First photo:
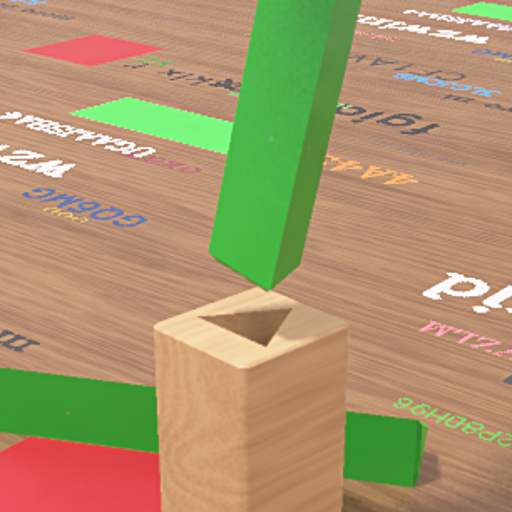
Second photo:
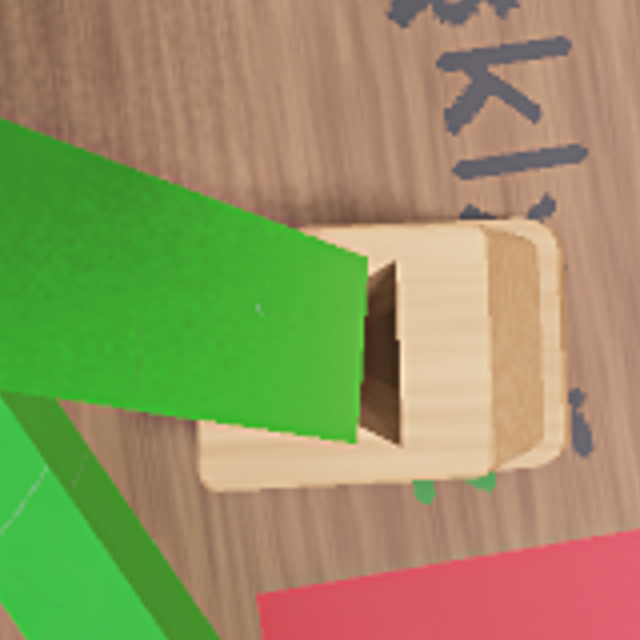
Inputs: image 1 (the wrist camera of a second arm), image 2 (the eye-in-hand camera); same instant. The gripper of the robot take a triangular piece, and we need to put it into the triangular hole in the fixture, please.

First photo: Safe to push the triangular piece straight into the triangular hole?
No. Tilt the triangular piece's tail end 12° to the left, pivoting on its leading end. Roll it 4° anticlockwise, as seen from its tail end. Move the triangular piece 1 mm to the left. Then guide it straight in.
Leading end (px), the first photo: (258, 274)
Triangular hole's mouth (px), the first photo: (252, 323)
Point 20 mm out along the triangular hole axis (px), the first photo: (251, 207)
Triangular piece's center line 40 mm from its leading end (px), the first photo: (312, 25)
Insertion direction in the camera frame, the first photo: [-0.02, 0.86, 0.51]
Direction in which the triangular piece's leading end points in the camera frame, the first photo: [-0.22, 0.85, 0.47]
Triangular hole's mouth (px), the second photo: (343, 356)
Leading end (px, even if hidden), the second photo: (313, 351)
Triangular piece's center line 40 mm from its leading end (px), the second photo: (92, 295)
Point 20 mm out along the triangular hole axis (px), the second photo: (294, 361)
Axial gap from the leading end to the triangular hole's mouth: 9 mm
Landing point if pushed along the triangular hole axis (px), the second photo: (333, 349)
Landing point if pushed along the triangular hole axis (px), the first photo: (258, 323)
